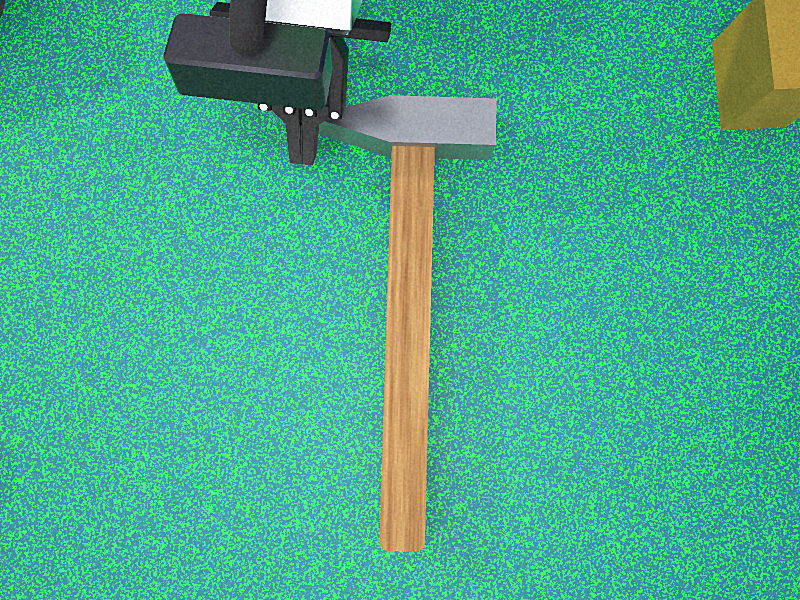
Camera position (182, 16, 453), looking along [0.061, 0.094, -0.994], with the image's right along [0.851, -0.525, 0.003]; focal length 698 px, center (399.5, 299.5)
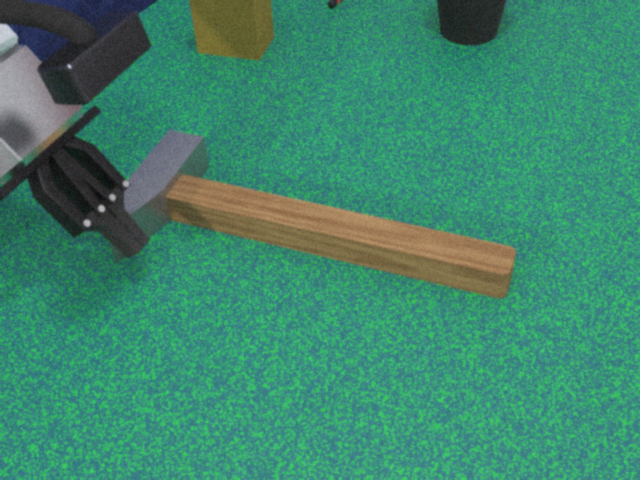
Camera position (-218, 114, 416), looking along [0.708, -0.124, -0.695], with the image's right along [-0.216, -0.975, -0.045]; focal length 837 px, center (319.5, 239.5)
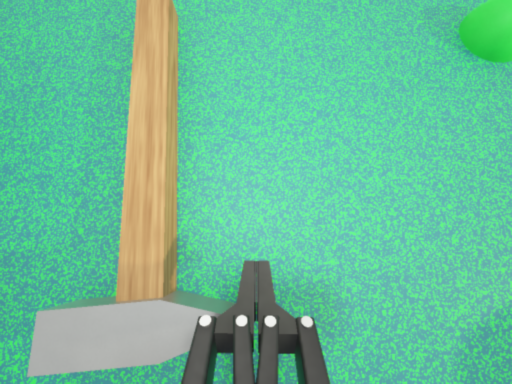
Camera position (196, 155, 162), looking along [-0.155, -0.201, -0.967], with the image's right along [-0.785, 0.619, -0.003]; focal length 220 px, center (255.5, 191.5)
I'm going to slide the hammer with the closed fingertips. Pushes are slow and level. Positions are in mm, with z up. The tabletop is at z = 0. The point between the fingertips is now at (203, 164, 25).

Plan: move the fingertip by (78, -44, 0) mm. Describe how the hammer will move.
It slides along with almost no turn.

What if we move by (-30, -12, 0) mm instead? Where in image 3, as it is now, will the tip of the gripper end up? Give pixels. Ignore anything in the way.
(282, 221)

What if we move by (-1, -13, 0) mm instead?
(244, 251)

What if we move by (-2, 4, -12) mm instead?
(263, 271)

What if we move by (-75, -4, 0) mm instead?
(344, 188)

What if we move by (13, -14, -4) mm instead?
(225, 263)
